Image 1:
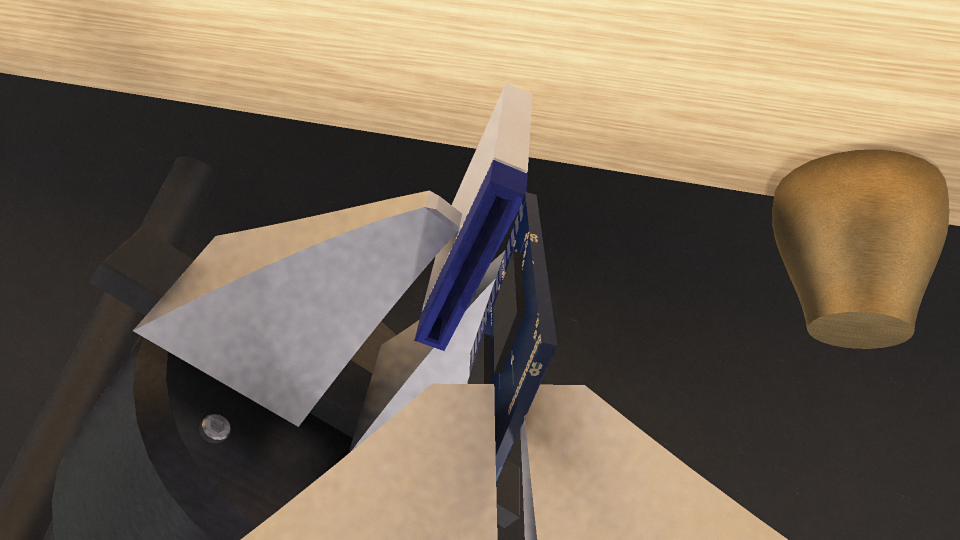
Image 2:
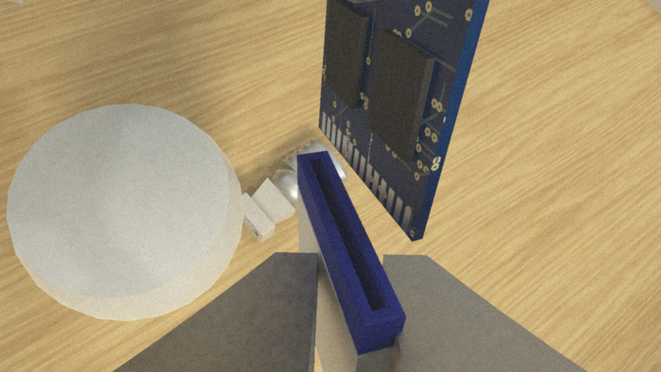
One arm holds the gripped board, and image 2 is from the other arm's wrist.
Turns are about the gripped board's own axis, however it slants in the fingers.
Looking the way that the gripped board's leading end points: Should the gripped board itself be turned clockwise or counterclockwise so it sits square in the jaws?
Counterclockwise
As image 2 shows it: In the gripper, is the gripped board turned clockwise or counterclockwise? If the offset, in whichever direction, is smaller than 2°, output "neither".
Clockwise
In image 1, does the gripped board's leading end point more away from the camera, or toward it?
Away
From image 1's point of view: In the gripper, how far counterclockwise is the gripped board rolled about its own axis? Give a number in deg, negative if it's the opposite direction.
-14.6
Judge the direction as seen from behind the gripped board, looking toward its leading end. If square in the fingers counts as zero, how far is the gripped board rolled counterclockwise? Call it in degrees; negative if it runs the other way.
-14.6
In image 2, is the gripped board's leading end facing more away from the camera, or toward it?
Away
